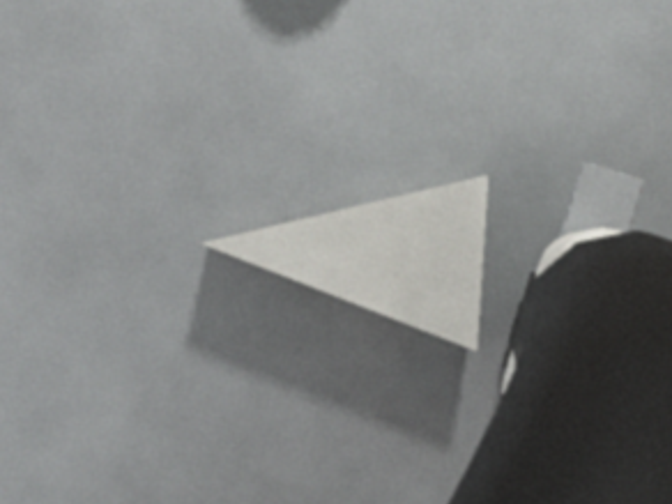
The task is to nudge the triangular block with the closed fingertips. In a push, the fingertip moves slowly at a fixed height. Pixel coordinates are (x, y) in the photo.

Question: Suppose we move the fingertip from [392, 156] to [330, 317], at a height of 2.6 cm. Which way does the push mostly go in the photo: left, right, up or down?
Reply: down

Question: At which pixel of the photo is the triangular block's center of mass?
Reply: [386, 257]

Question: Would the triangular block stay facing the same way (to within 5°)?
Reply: No
